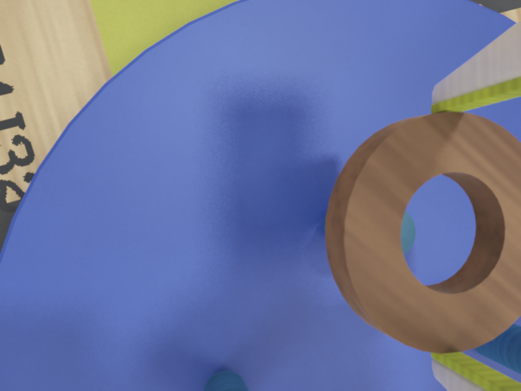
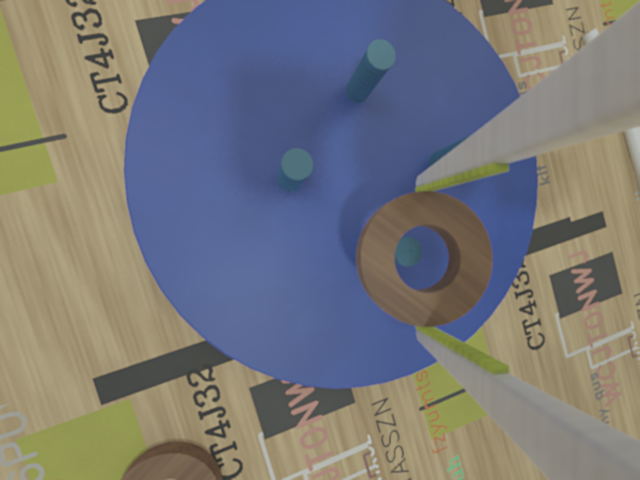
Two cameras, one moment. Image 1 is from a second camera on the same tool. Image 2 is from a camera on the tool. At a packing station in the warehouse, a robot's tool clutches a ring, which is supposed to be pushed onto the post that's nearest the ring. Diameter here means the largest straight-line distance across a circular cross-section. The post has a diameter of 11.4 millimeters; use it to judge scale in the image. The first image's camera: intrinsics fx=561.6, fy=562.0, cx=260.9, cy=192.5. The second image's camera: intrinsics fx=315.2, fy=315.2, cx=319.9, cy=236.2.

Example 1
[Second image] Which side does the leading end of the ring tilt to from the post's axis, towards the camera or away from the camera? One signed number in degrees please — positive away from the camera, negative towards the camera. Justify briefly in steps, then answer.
If it were straight, the ring would be seen about 28° from end-on
It's seen about 22° from end-on
Its tail end leans 28 - 22 = 6° towards the camera, so its leading end points away from the camera
=> 6
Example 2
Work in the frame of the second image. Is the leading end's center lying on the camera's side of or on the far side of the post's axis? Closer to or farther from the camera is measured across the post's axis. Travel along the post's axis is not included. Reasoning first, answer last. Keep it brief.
The second image: leading end at (417,257), post at (408,251)
The first image: leading end at (428,228), post at (391,232)
Let g be the gap along the axis, d the offset away from the second image's camera, and s the offset downward in the second image
s ≈ 1.7 mm
In the second image it looks 3.3 mm out along the axis: 0.45 g + 0.89 d - 0.01 s = 3.3
In the first image it looks 6.8 mm out along the axis: 0.41 g - 0.91 d - 0.04 s = 6.8
Solving: g = 11.8 mm, d = -2.2 mm
=> camera's side
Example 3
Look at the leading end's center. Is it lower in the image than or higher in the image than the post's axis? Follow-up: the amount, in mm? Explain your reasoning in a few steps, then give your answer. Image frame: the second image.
Leading end at (417,257), post at (408,251)
Gap along the axis ≈ 11.9 mm
Pushed straight on, it lands at (402,255)
Its miss has a component of 4.4 px down in the image
Scale that way ≈ 2.6 px/mm
Offset = 4.4 / 2.6 = 1.7 mm
=> lower, 1.7 mm
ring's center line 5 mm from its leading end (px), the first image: (443,231)
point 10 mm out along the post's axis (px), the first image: (412,235)
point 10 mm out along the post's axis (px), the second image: (421,253)
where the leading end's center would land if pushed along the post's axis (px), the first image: (401,225)
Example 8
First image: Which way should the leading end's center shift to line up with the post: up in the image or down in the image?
down
